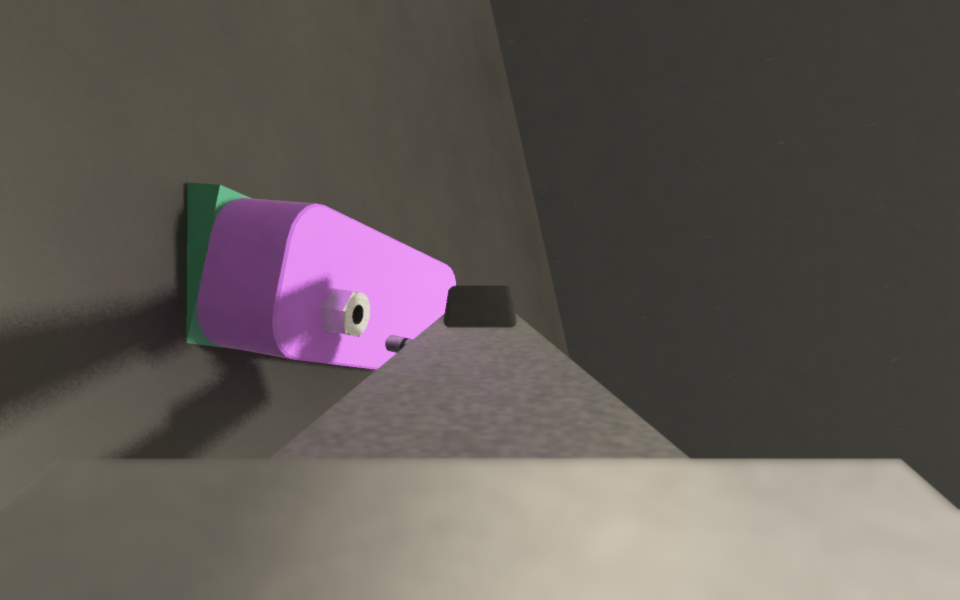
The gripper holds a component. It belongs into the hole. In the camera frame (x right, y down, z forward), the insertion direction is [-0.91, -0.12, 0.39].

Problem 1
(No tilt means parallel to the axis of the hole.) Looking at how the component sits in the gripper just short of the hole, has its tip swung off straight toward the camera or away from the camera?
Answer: Its tip has swung 6.2° away from the camera.
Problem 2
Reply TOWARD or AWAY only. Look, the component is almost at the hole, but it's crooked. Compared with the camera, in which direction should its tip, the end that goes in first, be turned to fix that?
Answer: TOWARD
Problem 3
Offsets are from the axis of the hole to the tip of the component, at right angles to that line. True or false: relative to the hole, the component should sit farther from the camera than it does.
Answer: False
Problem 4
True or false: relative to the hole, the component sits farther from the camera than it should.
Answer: True
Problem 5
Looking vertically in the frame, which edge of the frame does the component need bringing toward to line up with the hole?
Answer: The top edge
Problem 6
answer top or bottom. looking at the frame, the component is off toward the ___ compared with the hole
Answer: bottom
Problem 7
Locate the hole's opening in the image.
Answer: [357, 314]
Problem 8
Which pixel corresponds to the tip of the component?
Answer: [388, 342]
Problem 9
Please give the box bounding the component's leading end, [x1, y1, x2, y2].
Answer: [385, 336, 392, 348]
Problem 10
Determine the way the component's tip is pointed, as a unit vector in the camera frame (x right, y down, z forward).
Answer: [-0.86, -0.15, 0.49]
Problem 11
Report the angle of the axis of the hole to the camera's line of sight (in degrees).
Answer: 57.4 degrees
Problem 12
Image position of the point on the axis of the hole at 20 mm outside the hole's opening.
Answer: [443, 327]
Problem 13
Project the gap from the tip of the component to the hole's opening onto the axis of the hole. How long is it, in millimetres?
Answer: 6.1 mm
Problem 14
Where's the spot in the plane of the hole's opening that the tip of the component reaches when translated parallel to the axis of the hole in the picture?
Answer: [364, 338]
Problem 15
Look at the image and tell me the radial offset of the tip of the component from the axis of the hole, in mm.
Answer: 6.2 mm
